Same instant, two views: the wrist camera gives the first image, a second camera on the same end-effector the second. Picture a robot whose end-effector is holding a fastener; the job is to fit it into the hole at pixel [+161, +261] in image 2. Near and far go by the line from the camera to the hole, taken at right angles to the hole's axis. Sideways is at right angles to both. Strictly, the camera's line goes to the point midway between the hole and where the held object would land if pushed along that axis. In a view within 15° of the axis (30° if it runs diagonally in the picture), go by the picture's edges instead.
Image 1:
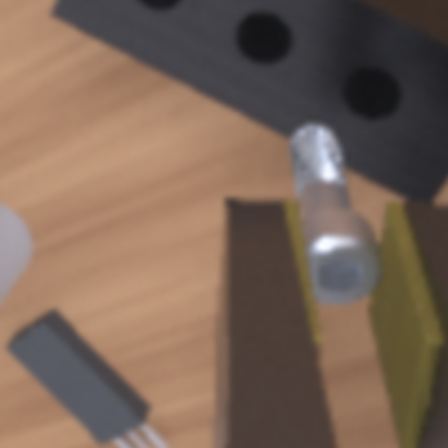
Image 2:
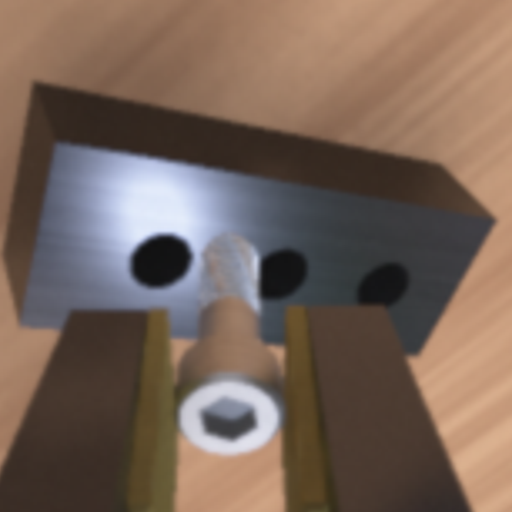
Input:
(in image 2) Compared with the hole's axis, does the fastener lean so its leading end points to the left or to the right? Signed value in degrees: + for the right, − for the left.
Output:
16
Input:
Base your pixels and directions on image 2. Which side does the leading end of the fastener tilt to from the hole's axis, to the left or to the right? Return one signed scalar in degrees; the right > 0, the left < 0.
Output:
16
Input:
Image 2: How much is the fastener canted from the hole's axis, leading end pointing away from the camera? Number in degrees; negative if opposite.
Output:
8
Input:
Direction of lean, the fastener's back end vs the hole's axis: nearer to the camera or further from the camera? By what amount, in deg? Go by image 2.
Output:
8° nearer
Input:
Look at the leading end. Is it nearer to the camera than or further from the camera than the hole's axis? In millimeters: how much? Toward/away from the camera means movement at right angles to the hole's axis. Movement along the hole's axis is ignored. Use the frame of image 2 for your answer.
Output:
2.2 mm nearer
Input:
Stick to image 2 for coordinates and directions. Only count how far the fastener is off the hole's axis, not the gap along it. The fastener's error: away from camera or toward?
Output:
Toward the camera.
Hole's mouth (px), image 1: (371, 93)
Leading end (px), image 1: (312, 145)
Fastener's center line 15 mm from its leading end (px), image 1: (328, 219)
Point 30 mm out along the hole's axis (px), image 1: (328, 223)
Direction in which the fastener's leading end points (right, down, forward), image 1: [0.02, -0.55, 0.83]
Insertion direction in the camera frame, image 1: [0.32, -0.49, 0.81]
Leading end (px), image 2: (228, 257)
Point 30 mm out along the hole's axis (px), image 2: (246, 444)
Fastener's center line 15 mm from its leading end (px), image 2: (228, 346)
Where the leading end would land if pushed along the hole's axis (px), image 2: (206, 219)
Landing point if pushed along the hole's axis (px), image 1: (324, 116)
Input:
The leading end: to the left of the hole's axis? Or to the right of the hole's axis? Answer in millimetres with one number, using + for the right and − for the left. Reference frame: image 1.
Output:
-4.6
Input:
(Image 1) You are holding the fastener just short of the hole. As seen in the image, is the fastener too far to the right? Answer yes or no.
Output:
No
